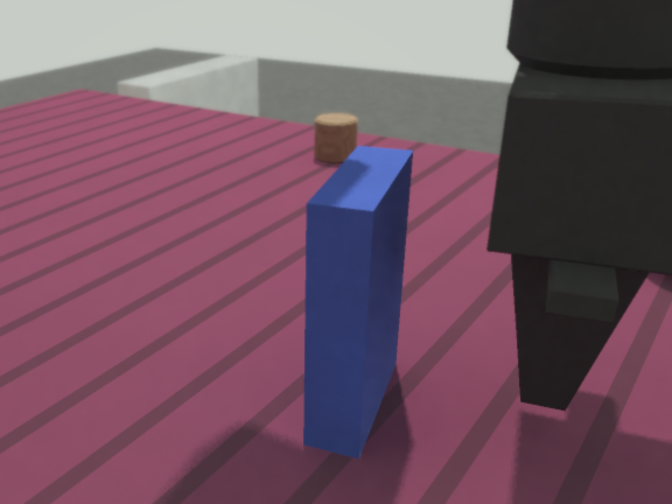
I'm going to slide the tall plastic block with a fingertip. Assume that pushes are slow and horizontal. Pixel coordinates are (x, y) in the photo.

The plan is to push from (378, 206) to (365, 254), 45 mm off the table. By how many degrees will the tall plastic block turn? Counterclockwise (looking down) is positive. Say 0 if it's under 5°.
0
